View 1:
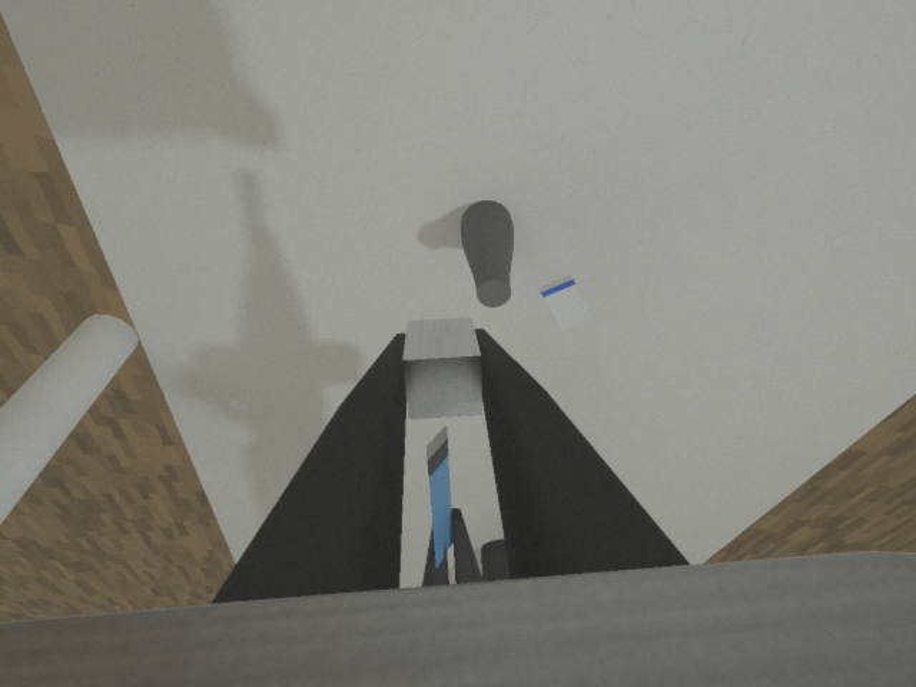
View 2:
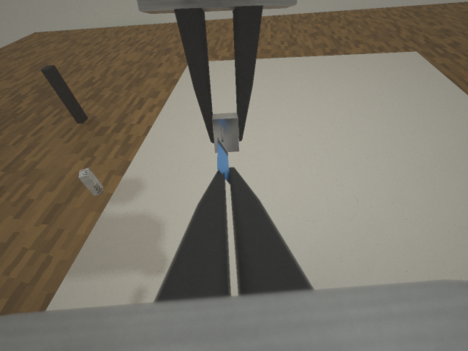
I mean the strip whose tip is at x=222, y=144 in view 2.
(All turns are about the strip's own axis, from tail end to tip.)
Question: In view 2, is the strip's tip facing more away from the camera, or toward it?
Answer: away

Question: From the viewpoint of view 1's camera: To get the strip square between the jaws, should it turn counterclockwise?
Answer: yes
